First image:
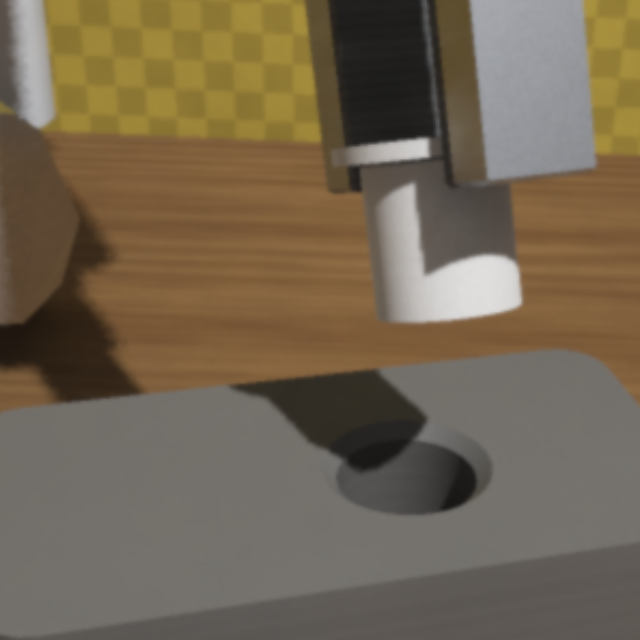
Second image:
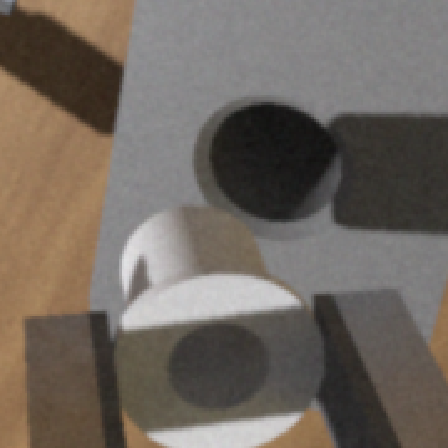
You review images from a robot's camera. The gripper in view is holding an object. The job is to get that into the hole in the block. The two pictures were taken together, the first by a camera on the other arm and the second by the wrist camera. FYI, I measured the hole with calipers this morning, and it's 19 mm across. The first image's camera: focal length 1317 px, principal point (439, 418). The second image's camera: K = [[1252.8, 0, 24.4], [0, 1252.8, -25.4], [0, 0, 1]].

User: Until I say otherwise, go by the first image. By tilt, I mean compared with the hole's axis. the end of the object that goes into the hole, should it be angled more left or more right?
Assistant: left
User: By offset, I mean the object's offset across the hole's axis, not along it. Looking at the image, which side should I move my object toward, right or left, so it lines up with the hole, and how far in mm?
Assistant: Left, 4 mm
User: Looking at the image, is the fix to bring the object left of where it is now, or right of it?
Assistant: The fix is to bring it left.
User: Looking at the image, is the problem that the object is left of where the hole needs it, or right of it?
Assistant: It's right of it.
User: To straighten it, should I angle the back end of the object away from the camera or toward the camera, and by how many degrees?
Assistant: Toward the camera, 20 degrees
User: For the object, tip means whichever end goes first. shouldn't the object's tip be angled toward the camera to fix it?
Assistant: no
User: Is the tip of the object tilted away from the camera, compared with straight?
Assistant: No
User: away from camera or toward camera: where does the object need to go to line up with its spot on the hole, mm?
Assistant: away from camera, 4 mm
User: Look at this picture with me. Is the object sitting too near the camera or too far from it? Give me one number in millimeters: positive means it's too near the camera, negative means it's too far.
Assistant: +4 mm
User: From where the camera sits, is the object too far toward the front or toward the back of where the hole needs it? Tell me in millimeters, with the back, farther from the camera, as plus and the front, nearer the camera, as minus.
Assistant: -4 mm
